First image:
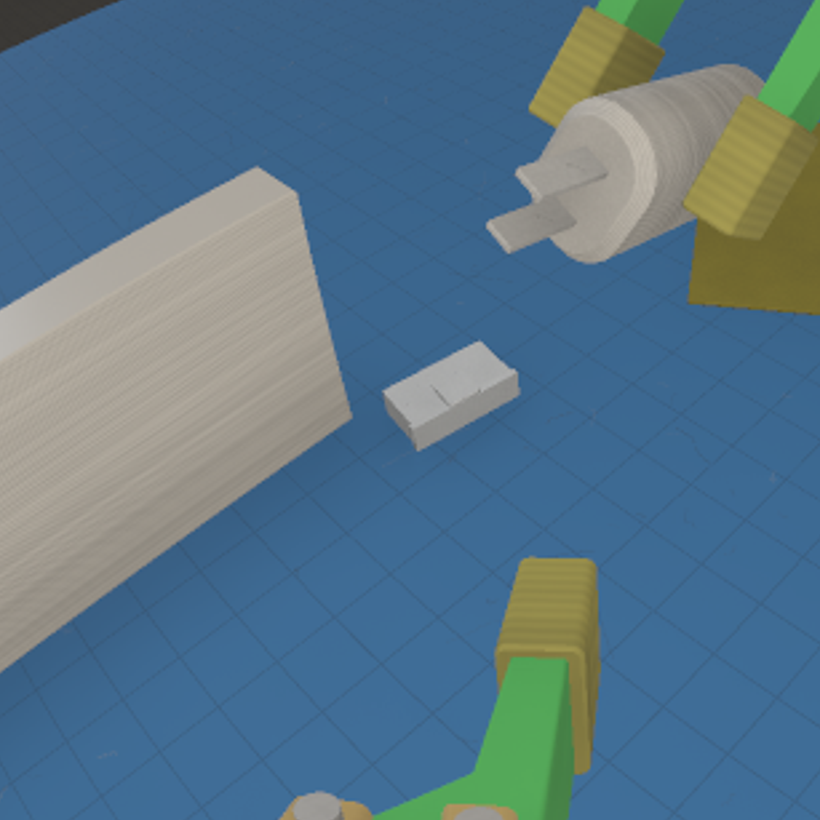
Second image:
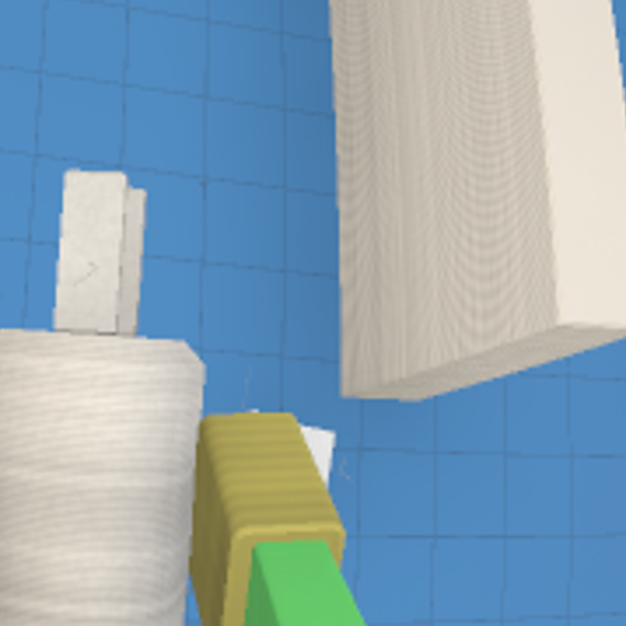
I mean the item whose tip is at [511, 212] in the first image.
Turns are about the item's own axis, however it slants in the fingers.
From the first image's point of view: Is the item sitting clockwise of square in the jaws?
yes
